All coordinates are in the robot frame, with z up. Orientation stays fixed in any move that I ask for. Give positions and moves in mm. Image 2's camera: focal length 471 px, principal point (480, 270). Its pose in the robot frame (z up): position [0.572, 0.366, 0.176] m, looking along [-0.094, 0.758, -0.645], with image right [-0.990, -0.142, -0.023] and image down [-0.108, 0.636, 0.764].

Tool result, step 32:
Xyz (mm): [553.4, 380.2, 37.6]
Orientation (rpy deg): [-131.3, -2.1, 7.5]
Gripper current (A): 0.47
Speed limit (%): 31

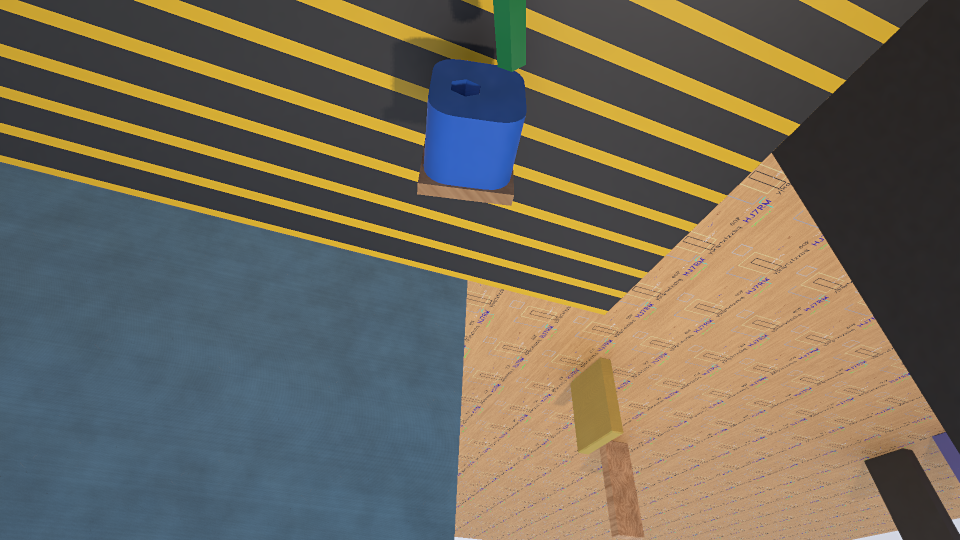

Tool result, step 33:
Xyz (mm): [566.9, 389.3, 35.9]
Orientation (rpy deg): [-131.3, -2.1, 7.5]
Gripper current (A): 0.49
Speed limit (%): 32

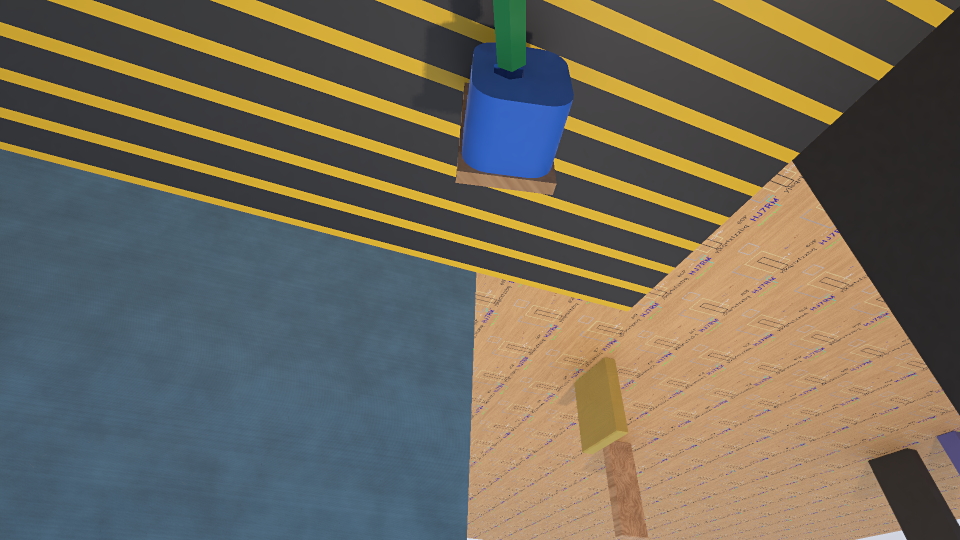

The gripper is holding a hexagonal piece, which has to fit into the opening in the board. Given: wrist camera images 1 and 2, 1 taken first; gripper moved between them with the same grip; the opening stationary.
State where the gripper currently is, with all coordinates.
[566.9, 389.3, 35.9]
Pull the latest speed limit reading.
32%
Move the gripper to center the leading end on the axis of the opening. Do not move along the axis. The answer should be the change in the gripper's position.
[0.0, 0.0, -1.0]
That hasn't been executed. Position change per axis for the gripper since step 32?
[13.5, 9.1, -1.7]
